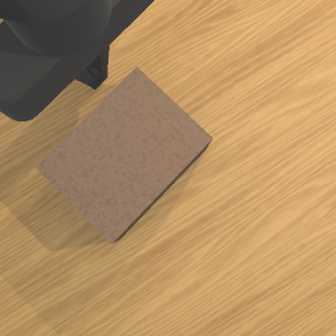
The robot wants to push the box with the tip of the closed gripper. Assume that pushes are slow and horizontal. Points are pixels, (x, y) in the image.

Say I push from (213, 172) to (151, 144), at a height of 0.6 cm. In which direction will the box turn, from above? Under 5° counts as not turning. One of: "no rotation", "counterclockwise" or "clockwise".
counterclockwise
